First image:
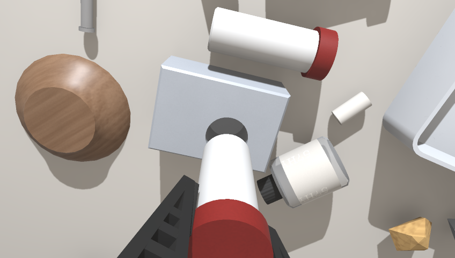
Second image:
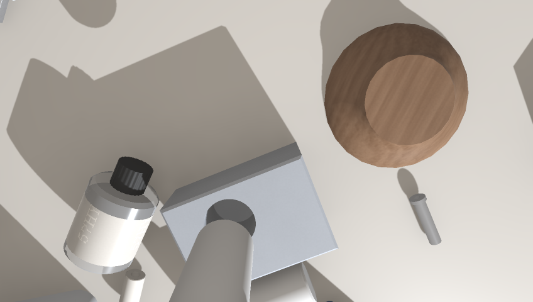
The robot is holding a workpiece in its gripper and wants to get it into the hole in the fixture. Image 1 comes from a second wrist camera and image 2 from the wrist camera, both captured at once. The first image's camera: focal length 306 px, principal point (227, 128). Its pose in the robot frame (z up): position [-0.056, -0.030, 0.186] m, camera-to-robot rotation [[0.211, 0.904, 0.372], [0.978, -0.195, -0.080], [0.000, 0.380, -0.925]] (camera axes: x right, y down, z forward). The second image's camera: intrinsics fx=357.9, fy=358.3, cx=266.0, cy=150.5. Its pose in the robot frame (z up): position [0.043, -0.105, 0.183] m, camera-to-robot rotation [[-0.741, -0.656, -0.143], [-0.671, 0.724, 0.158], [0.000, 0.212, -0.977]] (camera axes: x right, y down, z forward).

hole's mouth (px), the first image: (226, 137)
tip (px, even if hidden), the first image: (226, 154)
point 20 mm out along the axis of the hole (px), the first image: (226, 153)
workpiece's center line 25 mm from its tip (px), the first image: (226, 182)
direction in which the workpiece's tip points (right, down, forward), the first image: [0.00, -0.38, 0.92]
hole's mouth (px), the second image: (229, 223)
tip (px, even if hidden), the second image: (224, 245)
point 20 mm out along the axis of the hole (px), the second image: (224, 244)
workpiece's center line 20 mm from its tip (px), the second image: (217, 273)
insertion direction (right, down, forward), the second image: [0.00, -0.21, 0.98]
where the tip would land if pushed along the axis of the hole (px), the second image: (230, 223)
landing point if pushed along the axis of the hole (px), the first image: (226, 137)
